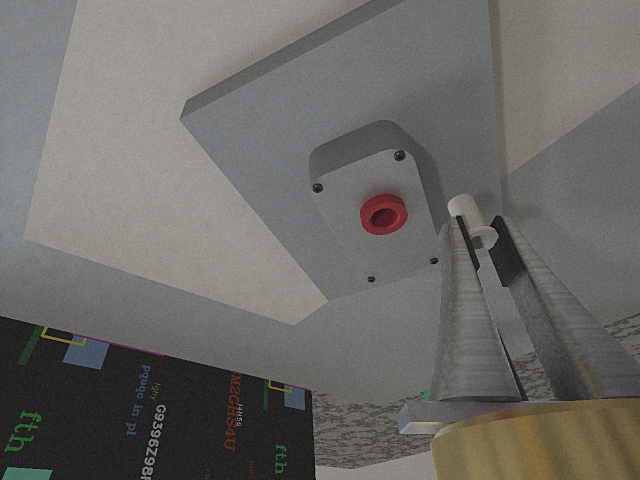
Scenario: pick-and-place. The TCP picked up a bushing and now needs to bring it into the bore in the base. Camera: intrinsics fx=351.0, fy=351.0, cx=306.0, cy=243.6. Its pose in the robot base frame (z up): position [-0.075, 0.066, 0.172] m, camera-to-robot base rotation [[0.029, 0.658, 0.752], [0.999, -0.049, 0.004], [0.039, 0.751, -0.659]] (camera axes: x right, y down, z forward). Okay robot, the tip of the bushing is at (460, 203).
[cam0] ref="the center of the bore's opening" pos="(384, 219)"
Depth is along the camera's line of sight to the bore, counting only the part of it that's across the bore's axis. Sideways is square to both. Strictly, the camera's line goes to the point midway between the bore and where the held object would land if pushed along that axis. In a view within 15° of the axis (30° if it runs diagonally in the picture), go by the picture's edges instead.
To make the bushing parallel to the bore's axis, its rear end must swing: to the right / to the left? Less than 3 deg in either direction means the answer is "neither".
neither
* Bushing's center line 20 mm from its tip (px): (475, 235)
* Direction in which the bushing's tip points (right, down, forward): [-0.03, -0.75, 0.66]
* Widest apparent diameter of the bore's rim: 28 px
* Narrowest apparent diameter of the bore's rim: 18 px
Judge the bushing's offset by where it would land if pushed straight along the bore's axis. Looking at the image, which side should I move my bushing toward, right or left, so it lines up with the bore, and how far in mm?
Left, 34.7 mm
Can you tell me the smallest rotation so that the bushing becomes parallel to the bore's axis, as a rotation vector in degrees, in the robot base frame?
[-1, 0, 0]
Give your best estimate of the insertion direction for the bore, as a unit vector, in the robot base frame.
[0.00, 0.00, -1.00]
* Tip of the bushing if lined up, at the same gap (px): (386, 228)
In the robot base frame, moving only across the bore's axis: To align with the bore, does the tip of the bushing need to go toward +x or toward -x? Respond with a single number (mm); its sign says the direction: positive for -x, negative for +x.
-14.4
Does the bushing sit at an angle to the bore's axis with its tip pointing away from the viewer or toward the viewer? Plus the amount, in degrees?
0 deg
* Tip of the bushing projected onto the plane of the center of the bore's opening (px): (455, 194)
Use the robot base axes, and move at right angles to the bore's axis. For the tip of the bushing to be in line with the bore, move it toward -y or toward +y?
-y
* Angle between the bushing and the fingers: 3 deg
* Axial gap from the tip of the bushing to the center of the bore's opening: 6.4 mm
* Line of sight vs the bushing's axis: 48 deg
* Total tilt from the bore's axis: 1 deg
